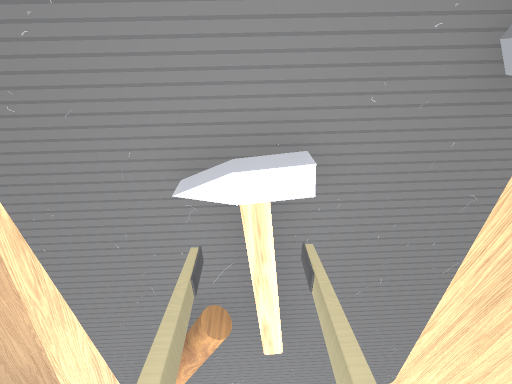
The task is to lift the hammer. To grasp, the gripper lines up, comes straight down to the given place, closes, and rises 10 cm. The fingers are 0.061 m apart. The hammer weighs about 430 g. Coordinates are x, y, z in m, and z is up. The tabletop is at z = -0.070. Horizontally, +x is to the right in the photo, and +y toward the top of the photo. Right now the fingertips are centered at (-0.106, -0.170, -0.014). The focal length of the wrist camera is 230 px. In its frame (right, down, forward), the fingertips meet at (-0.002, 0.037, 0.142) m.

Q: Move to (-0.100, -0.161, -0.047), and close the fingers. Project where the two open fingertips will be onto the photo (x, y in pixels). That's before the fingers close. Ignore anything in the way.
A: (217, 211) and (301, 209)

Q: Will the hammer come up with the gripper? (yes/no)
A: no
